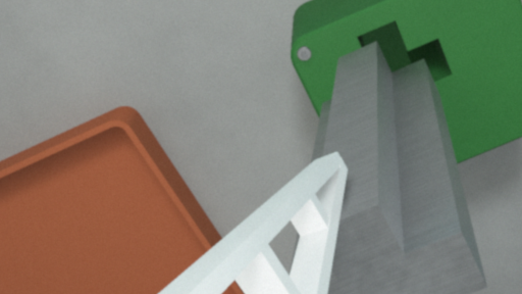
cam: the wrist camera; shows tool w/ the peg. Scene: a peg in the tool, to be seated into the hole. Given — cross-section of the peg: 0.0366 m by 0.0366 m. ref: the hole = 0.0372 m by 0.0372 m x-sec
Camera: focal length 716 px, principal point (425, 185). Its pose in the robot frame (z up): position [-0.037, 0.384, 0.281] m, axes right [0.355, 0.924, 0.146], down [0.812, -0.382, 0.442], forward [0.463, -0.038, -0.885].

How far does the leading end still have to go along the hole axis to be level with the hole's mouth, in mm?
15.8 mm
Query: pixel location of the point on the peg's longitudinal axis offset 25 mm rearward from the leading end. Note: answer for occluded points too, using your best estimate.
(382, 126)
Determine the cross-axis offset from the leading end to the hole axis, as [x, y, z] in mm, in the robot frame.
[0.4, 7.1, 0.0]
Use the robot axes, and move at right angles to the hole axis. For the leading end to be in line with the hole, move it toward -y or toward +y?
+y
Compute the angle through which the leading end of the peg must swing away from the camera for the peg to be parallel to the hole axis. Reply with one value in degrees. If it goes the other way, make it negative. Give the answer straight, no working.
-1
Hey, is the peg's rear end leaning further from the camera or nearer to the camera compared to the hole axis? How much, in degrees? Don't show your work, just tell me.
nearer, 1 degree
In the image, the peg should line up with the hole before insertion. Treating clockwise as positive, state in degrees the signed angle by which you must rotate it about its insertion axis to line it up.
+2°
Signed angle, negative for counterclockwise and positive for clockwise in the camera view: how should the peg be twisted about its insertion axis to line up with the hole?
2°
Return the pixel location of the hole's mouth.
(396, 77)
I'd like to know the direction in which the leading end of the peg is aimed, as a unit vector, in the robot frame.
[0.03, 0.08, -1.00]
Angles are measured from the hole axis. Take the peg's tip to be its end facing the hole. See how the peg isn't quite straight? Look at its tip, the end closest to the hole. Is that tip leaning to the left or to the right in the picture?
Right
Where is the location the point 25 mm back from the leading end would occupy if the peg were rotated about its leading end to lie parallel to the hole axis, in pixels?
(389, 126)
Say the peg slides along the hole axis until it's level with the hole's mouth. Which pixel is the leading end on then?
(377, 83)
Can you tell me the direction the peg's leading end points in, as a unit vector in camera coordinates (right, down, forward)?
[-0.06, -0.44, 0.89]
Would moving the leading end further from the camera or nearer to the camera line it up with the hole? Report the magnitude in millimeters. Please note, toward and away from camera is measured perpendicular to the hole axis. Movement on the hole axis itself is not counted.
nearer, 0.2 mm
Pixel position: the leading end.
(381, 98)
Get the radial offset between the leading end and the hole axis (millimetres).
7.1 mm
